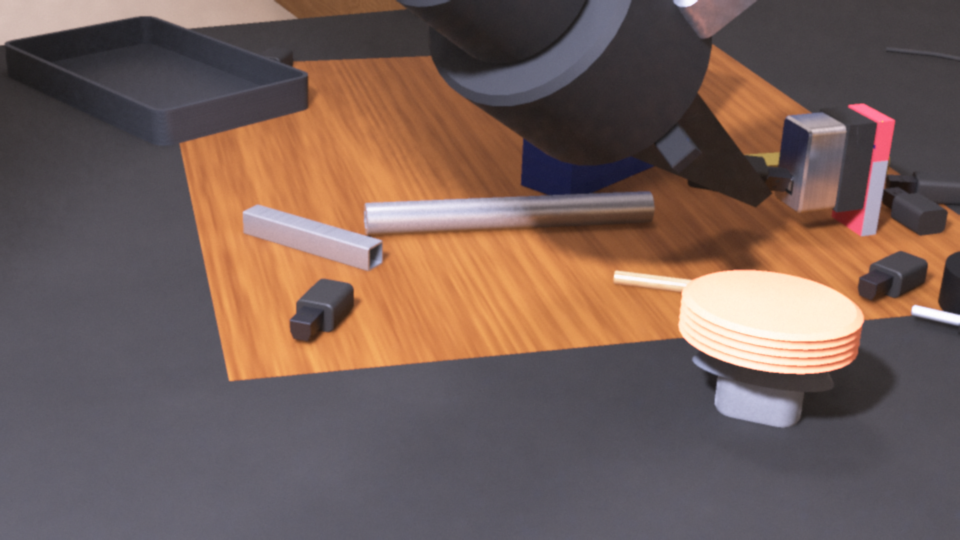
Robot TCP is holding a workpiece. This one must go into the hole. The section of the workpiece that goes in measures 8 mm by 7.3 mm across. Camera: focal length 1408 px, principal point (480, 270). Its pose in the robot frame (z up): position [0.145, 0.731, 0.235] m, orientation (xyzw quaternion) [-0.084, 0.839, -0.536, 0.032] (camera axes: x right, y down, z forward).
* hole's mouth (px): (788, 183)
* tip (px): (786, 179)
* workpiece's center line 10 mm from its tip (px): (764, 176)
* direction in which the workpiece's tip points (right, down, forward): [0.96, 0.07, 0.28]
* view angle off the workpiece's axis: 62°
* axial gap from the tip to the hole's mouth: 3 mm
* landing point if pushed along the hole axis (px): (792, 178)
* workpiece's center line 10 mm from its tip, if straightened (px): (765, 181)
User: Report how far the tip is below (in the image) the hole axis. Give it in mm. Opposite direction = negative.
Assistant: -2
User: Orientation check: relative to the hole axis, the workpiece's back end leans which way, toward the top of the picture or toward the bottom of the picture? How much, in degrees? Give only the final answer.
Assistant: 11° up
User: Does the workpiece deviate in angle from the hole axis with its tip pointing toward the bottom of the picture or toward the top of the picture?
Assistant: down
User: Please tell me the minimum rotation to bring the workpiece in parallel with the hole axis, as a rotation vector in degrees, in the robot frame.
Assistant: [-4, 7, 8]
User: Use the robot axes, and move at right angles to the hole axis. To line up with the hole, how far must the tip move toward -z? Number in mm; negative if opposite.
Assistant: 3
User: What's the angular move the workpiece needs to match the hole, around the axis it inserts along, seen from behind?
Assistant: 25 degrees counterclockwise
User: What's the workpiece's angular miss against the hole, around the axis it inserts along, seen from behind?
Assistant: 25 degrees clockwise
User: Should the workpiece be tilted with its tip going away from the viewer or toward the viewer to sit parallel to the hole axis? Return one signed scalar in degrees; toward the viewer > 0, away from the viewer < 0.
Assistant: -4
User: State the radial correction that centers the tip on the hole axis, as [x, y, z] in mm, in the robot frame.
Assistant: [1.2, -2.0, -2.9]
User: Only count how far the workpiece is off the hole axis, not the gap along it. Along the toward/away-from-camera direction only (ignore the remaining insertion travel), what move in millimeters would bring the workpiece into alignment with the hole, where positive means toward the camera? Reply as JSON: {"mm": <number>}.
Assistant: {"mm": -3}
